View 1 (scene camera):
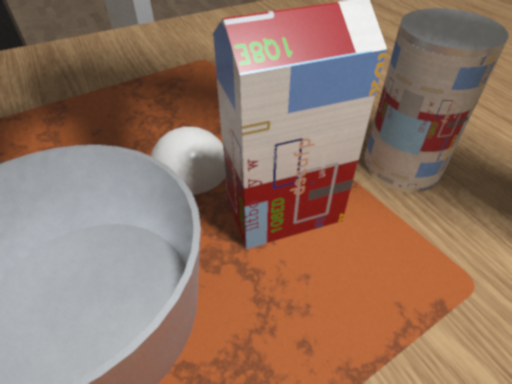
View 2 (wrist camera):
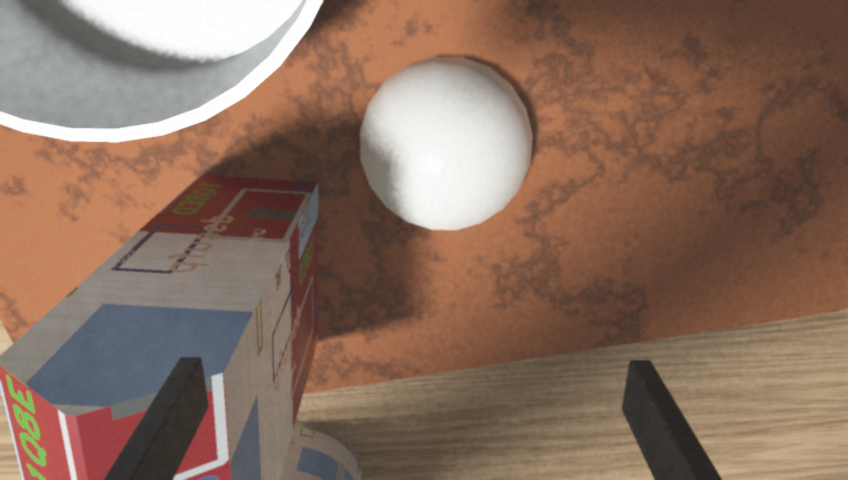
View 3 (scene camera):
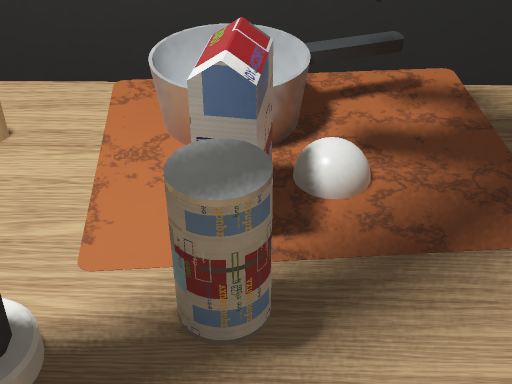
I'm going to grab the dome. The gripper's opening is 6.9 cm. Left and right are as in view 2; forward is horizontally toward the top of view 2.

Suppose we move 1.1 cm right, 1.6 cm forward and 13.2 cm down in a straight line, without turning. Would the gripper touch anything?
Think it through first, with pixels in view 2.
Path of the gripper's tip: (416, 381) to (450, 116)
Height above the table: 16.5 cm to 3.2 cm
Nothing is in the way.
Answer: No
